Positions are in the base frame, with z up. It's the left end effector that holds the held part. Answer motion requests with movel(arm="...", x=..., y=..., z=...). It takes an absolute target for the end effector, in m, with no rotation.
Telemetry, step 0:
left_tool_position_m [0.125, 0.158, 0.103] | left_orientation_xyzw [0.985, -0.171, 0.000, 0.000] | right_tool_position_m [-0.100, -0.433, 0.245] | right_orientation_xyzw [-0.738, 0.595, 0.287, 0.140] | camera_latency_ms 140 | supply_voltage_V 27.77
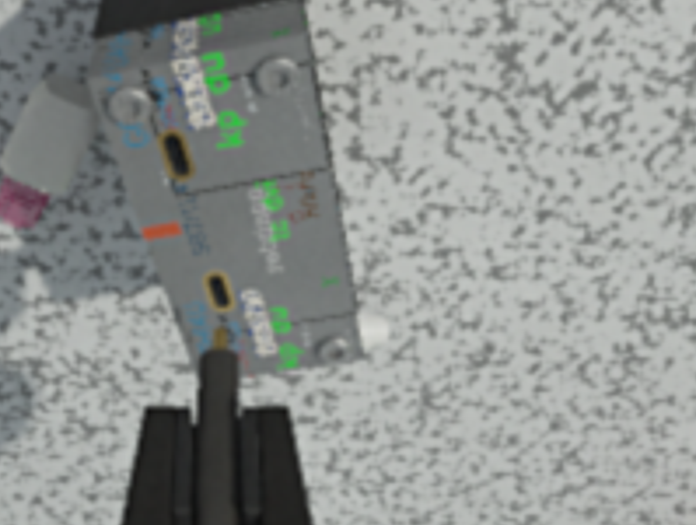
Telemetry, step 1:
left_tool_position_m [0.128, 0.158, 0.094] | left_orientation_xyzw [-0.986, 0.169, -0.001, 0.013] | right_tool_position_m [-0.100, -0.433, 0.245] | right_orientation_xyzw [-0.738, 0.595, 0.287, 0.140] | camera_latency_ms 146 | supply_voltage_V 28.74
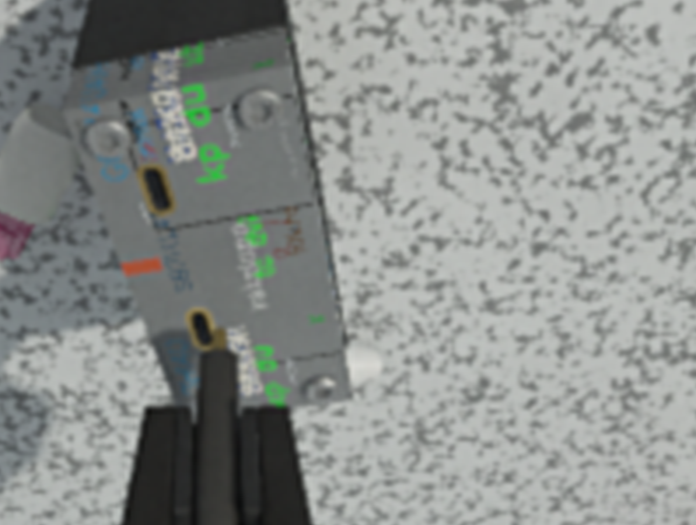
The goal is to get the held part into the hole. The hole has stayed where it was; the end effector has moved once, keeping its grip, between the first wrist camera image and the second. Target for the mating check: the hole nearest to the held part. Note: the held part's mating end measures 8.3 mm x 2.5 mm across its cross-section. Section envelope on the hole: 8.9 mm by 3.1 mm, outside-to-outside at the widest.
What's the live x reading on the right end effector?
-0.100

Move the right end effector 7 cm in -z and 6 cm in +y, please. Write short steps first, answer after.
Now at [-0.100, -0.433, 0.245]
Move by [0.000, 0.060, -0.070]
x: -0.100 + 0.000 = -0.100
y: -0.433 + 0.060 = -0.373
z: 0.245 - 0.070 = 0.175
Answer: movel(arm="right", x=-0.100, y=-0.373, z=0.175)
